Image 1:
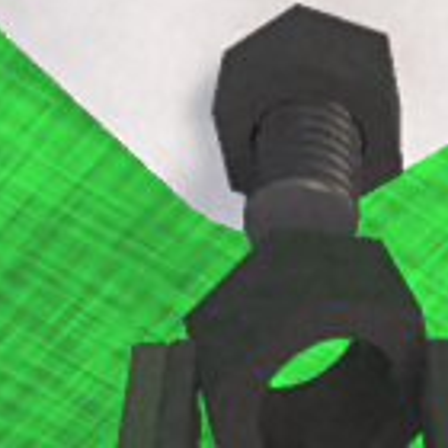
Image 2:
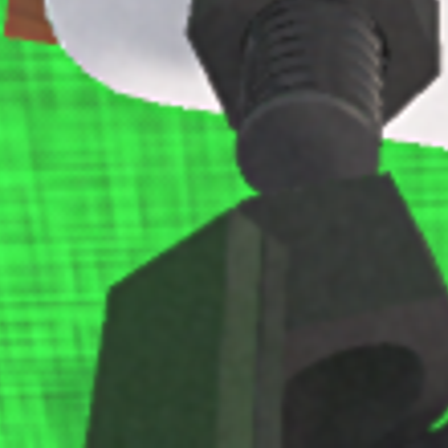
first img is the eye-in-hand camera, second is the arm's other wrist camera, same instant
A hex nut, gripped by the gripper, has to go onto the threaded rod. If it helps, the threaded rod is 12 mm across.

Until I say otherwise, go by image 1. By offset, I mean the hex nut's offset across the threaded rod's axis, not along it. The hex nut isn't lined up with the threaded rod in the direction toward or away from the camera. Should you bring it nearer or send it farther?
Nearer
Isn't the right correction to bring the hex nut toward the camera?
Yes
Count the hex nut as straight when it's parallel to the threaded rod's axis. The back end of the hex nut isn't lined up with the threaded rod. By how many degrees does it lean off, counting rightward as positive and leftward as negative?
+20°
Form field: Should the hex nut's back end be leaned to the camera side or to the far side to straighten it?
The back end should be leaned 12° to the far side.
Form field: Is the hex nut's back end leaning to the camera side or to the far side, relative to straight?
The back end leans 12° to the camera side.
